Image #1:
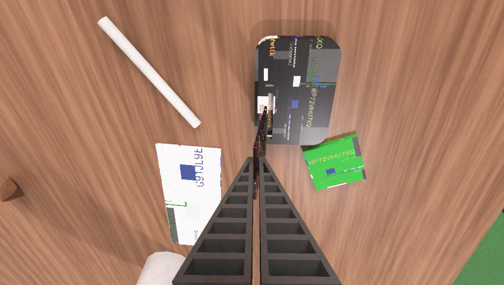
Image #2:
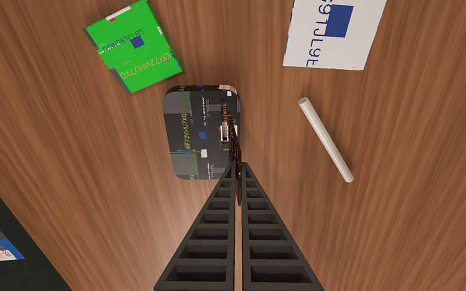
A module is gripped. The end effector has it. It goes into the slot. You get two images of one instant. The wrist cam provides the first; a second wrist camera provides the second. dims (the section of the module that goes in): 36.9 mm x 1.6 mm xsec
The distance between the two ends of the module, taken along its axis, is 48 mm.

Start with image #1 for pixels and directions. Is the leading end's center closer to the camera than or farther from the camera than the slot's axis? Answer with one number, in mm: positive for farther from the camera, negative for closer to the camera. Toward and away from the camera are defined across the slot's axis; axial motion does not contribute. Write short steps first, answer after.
Image #1: leading end at (265, 130), slot at (270, 117)
Image #2: leading end at (229, 135), slot at (224, 122)
Let g be the gap along the axis, d the offset away from image #1's camera, and s the offset to the right in image #1
s ≈ -3.5 mm
In image #1 it looks 9.0 mm out along the axis: 0.47 g + 0.88 d + 0.02 s = 9.0
In image #2 it looks 9.4 mm out along the axis: 0.47 g - 0.88 d + 0.05 s = 9.4
Solving: g = 19.8 mm, d = -0.3 mm
Final answer: -0.3
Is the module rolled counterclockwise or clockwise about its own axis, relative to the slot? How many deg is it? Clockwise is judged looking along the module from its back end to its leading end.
0 degrees
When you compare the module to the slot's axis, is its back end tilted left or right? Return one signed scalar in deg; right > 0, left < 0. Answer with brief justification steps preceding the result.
Leading end at (265, 130)
30 mm back along its center line: (259, 155)
If it were straight, that would be at (264, 156)
The difference has a component of 5.3 px left
At about 1.68 px/mm, that's 5.3 / 1.68 = 3.2 mm
Its back end leans asin(3.2 / 30) = 6° that way, so its leading end points right
Final answer: -6
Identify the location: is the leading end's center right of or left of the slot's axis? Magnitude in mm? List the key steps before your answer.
Leading end at (265, 130), slot at (270, 117)
Gap along the axis ≈ 19.9 mm
Pushed straight in, it lands at (265, 116)
Its miss has a component of 4.6 px left
Scale that way ≈ 1.32 px/mm
Offset = 4.6 / 1.32 = 3.5 mm
Final answer: 3.5 mm left
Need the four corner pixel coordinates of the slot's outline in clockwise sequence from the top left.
(268, 92), (273, 92), (272, 138), (267, 138)
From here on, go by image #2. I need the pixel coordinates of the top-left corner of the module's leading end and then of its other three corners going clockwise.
(227, 111), (230, 111), (230, 157), (228, 157)
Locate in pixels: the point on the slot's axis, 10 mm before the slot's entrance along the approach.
(224, 128)
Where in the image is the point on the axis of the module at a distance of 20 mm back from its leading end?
(233, 152)
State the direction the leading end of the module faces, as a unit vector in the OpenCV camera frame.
[-0.13, -0.54, 0.83]
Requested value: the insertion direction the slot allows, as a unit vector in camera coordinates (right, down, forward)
[-0.02, -0.54, 0.84]
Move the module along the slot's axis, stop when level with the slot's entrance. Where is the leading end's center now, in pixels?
(229, 122)
